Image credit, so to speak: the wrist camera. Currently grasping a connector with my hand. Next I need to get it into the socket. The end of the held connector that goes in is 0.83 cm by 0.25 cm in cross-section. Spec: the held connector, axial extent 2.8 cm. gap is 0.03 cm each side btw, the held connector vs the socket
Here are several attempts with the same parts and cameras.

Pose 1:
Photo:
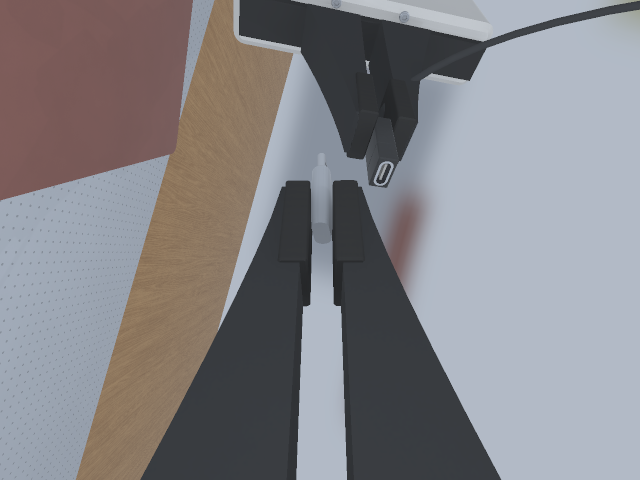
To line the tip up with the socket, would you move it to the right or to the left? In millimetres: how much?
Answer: 19 mm right

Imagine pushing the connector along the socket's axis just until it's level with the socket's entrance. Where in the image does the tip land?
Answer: (322, 160)

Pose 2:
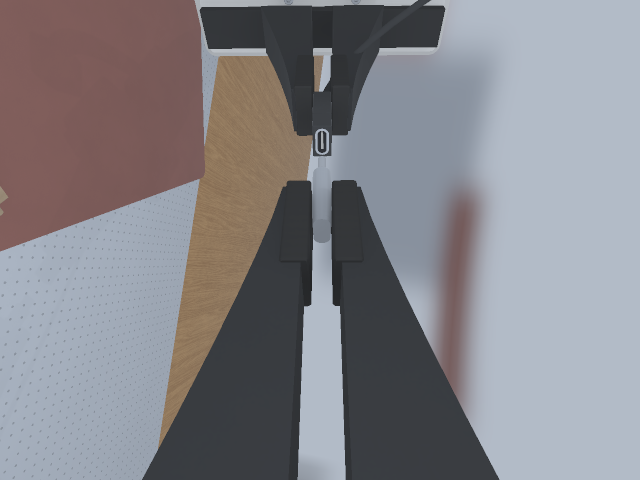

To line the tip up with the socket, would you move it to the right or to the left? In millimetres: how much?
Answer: 0 mm

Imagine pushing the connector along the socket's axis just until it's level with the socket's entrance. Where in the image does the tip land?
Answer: (322, 142)
